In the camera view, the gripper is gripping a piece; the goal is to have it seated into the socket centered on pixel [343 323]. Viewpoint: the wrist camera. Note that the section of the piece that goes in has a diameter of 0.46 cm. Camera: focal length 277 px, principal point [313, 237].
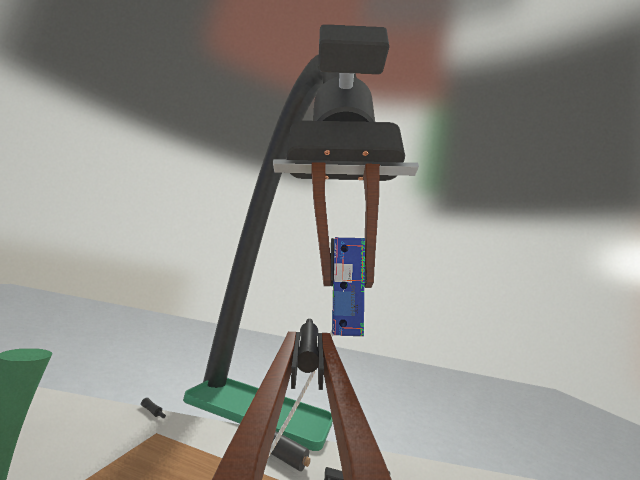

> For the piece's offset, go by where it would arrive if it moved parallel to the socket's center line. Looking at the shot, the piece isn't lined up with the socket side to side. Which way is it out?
Left
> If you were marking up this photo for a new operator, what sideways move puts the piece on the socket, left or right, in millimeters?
Right, 22.2 mm
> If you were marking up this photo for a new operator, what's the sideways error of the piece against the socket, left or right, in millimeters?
Left, 22.2 mm
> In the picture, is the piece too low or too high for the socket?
It's too high in the picture.
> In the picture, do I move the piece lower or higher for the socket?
Move it lower in the picture.
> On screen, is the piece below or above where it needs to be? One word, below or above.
above
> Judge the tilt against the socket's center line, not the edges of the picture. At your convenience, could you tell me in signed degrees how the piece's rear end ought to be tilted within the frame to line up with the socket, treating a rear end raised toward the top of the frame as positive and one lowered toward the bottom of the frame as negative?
+14°
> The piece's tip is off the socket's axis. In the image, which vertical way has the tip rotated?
Up
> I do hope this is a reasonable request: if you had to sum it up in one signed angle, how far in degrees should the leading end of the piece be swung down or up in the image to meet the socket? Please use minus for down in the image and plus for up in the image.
-14°
